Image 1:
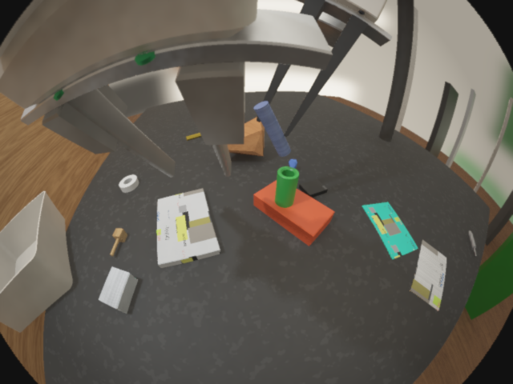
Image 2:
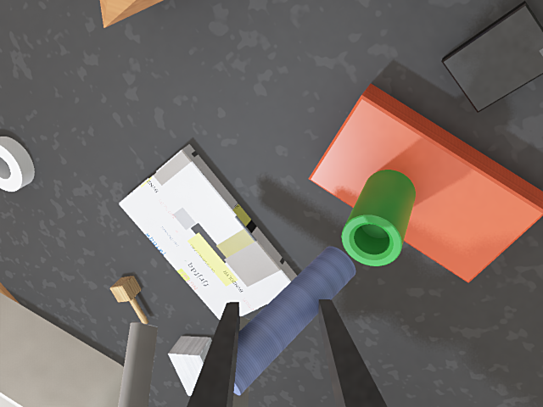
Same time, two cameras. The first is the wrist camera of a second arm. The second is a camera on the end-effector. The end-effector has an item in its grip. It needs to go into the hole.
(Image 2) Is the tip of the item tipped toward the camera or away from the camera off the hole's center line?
toward
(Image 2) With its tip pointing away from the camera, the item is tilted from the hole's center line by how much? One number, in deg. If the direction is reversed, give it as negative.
-20.7
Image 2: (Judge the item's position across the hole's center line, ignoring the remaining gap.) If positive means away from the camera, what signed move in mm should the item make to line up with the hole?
+1 mm
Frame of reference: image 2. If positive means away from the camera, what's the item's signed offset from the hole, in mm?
-1 mm
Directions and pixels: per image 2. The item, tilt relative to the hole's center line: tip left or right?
right
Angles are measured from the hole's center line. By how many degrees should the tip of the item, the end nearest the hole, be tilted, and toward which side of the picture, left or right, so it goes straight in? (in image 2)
18.5° to the left
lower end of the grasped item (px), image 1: (284, 152)
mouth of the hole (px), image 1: (288, 172)
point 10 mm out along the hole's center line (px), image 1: (289, 163)
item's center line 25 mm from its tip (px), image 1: (274, 130)
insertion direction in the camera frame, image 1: [0.01, 0.76, 0.65]
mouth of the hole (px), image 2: (370, 241)
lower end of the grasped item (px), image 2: (339, 261)
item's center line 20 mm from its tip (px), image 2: (298, 303)
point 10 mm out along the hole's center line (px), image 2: (364, 257)
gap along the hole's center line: 0.019 m
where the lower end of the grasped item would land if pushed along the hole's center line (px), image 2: (353, 231)
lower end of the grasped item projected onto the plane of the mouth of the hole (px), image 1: (282, 169)
